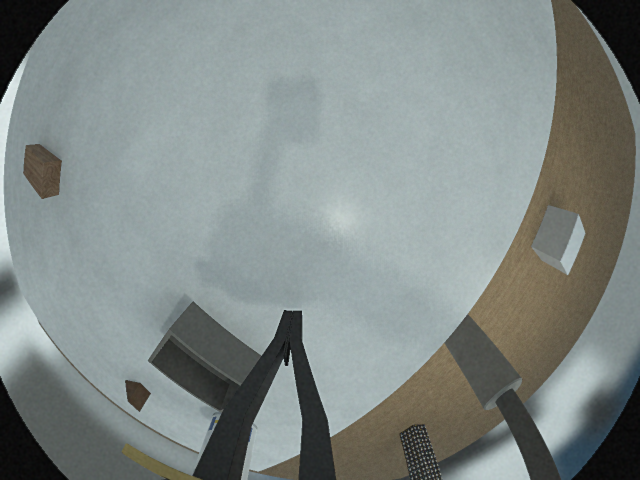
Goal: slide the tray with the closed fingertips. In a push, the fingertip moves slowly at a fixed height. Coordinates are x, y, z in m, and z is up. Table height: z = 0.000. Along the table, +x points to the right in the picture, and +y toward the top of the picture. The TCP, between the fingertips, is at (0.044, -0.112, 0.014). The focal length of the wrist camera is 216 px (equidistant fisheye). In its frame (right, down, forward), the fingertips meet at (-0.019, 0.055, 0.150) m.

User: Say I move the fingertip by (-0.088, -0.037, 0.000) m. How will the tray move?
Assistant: It slides, and turns counterclockwise by about 20° (seen from above).

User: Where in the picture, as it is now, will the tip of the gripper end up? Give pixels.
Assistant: (201, 340)

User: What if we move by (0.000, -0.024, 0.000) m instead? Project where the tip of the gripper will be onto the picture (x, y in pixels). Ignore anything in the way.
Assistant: (295, 339)
